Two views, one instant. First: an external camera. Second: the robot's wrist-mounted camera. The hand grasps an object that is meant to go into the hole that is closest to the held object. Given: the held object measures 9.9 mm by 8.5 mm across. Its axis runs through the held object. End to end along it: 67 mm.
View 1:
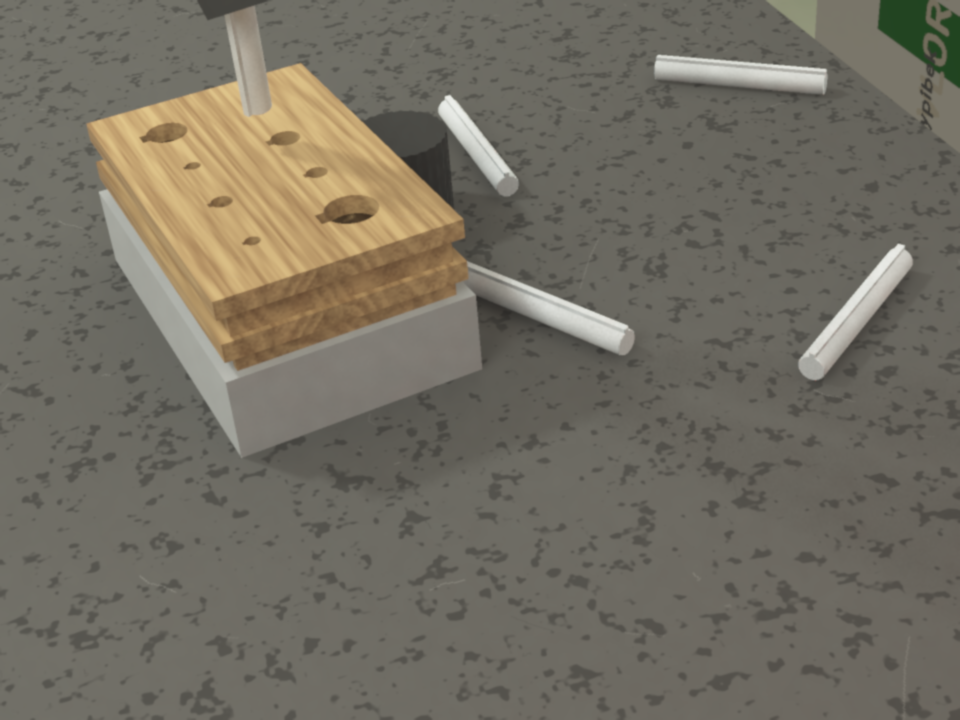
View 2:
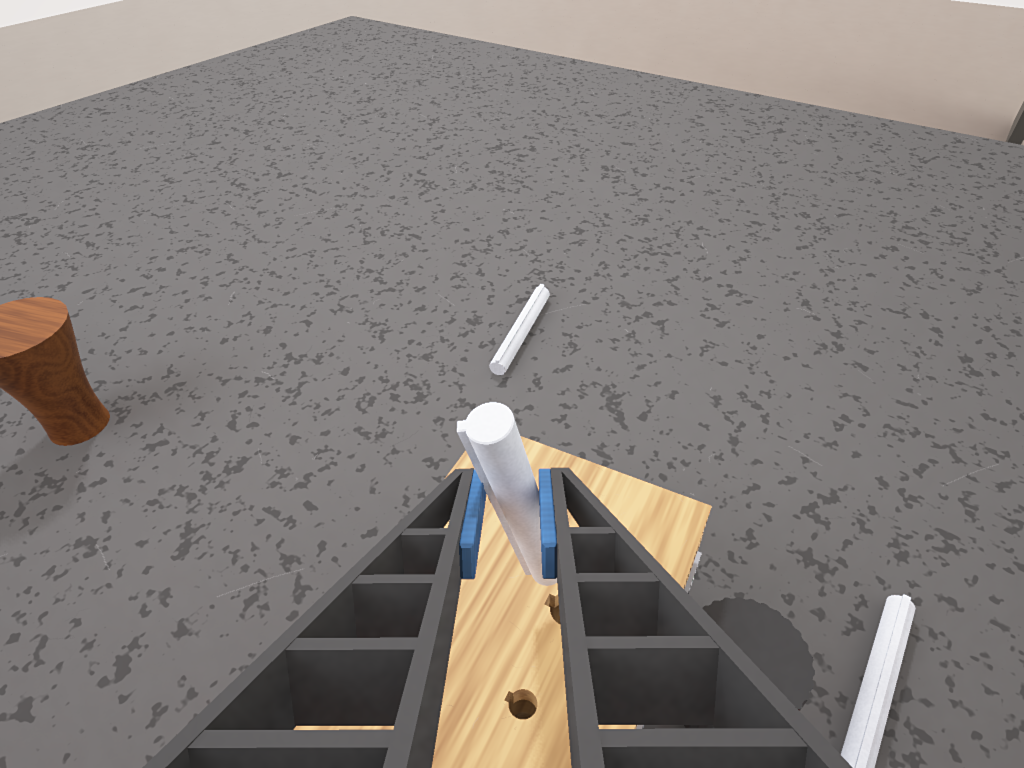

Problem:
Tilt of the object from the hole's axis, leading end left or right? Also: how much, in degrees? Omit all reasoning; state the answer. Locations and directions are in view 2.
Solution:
9 degrees right
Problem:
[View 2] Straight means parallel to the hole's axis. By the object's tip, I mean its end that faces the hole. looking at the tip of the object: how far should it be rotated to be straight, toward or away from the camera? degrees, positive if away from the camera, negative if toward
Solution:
-10°
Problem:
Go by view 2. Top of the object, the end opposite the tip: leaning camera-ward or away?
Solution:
Camera-ward
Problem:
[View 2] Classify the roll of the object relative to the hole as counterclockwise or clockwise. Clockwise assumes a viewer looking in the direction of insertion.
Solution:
Counterclockwise
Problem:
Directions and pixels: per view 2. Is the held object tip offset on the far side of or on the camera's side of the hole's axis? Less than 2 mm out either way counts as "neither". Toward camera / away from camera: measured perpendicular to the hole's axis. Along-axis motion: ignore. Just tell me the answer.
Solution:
Far side
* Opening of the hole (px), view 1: (285, 138)
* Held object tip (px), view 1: (258, 106)
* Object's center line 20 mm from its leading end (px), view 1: (249, 55)
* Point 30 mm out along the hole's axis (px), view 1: (270, 51)
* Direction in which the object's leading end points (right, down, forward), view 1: [0.04, 0.65, 0.76]
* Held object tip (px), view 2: (547, 569)
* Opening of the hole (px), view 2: (568, 608)
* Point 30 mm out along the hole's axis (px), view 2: (572, 544)
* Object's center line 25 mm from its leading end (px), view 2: (531, 527)
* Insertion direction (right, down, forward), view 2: [0.02, 0.74, 0.68]
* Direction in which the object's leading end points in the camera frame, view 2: [0.19, 0.60, 0.77]
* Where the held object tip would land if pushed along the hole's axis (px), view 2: (547, 594)
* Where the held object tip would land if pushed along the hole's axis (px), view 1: (264, 142)
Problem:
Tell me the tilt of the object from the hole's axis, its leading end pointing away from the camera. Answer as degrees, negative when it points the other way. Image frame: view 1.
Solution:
+13
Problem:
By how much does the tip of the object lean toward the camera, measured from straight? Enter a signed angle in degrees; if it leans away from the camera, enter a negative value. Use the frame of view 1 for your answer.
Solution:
-13°
